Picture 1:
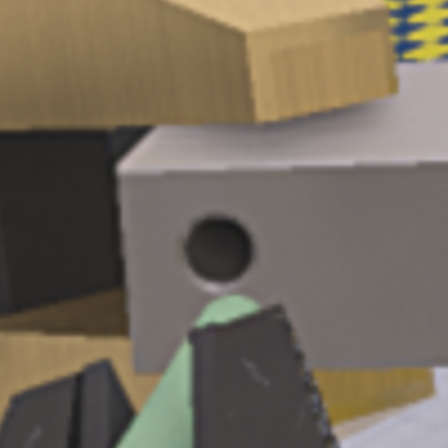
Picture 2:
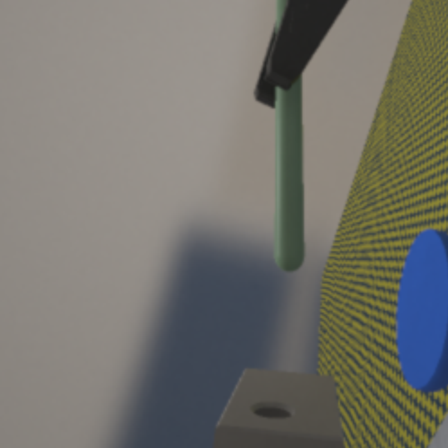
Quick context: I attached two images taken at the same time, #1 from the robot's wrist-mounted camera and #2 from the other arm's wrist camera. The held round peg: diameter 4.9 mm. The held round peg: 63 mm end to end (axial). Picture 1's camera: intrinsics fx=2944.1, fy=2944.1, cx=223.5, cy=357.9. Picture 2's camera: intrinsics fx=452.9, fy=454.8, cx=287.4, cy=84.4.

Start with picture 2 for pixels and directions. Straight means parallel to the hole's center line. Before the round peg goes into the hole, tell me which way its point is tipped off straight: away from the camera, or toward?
Toward
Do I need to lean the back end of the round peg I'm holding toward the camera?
Yes.
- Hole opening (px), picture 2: [272, 409]
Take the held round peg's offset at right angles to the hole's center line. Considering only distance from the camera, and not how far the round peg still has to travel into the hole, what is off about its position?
It is too far from the camera
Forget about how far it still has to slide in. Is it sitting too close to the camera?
No
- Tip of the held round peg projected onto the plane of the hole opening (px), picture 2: [281, 399]
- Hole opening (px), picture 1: [217, 252]
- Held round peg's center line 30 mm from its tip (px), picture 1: [184, 419]
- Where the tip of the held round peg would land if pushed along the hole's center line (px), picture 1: [275, 263]
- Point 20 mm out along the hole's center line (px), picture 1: [169, 321]
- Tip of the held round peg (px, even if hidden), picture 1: [237, 324]
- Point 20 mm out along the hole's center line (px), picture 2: [282, 257]
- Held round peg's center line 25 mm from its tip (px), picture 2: [289, 122]
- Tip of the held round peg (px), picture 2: [289, 271]
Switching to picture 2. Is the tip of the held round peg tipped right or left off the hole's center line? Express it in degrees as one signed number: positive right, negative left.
4
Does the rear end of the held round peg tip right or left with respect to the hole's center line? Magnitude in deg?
Left, 4 degrees
